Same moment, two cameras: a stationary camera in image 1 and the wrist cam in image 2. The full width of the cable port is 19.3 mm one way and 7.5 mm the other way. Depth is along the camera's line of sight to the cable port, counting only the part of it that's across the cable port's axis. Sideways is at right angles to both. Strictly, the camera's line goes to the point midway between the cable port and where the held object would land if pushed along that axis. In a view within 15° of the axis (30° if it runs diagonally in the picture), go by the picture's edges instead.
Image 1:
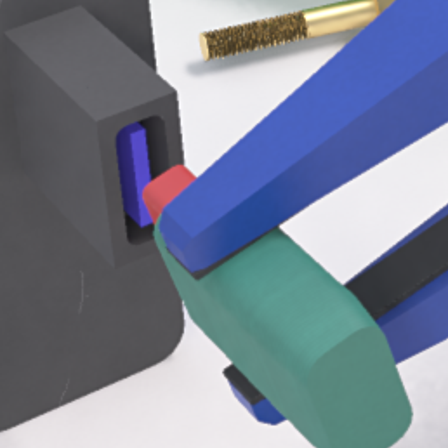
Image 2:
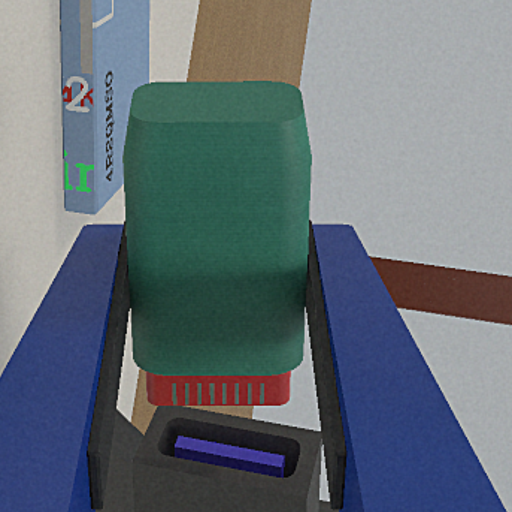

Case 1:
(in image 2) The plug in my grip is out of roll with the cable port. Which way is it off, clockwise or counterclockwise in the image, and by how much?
Counterclockwise, by 15°.
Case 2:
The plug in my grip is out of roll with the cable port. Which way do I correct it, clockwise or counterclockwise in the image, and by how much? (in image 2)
Clockwise, by 15°.
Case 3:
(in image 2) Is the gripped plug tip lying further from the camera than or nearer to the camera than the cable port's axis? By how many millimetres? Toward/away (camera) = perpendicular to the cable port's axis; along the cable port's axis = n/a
Further, 0.3 mm
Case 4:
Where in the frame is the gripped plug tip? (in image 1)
[182, 225]
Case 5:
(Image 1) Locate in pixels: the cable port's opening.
[145, 181]
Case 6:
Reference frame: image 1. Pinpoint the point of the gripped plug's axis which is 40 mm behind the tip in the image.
[350, 388]
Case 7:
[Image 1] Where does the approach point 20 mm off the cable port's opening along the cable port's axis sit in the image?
[220, 254]
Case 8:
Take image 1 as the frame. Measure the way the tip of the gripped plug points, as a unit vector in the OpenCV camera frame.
[-0.53, -0.40, 0.75]
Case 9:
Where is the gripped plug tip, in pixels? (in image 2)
[218, 388]
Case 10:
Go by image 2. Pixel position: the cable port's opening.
[229, 446]
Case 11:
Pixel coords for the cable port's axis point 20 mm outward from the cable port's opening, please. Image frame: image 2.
[229, 328]
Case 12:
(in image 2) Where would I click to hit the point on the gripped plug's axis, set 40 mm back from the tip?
[217, 118]
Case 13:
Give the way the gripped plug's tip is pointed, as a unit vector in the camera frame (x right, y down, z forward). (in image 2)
[0.00, 0.90, 0.44]
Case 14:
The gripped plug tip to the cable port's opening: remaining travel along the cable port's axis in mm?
9.8 mm
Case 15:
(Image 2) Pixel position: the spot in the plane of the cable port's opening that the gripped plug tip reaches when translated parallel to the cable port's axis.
[218, 444]
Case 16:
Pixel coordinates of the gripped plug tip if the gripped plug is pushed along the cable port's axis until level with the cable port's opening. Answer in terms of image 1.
[147, 190]
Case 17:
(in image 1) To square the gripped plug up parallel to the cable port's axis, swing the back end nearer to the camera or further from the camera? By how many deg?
0°
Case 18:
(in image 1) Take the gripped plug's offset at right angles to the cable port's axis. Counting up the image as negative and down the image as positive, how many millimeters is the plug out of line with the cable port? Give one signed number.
+0.7 mm
